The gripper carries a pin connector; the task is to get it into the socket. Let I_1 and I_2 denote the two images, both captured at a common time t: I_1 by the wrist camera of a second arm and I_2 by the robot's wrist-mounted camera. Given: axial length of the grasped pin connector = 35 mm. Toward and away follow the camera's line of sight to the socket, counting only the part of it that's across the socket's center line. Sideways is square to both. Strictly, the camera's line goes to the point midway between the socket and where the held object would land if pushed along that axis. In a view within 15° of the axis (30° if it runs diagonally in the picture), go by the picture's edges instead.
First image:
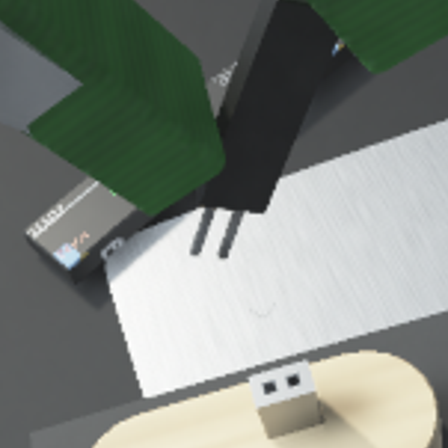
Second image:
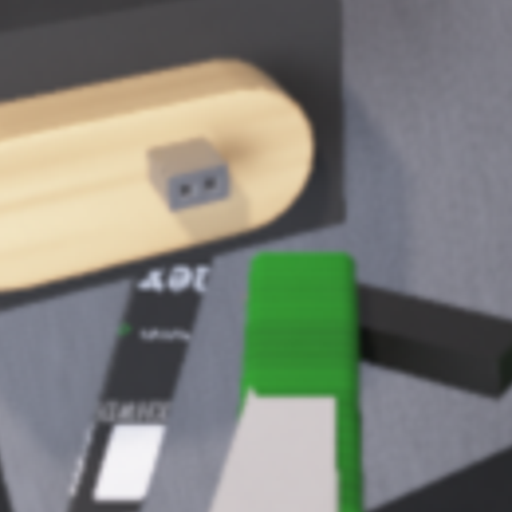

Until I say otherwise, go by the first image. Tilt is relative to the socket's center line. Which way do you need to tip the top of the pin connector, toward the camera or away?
toward
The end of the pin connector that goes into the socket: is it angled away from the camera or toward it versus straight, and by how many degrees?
Toward the camera, 6°
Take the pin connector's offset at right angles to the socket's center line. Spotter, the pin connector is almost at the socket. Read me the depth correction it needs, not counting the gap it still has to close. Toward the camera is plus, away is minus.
+1.9 mm
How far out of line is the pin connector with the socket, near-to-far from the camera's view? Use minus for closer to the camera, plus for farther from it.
+1.9 mm
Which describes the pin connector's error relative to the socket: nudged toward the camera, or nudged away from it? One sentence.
It's nudged away from the camera.
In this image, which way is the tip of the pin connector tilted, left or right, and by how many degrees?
Left, 30 degrees
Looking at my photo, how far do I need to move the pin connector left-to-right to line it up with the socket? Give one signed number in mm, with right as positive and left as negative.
+3.7 mm
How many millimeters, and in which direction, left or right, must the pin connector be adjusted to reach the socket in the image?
3.7 mm, right
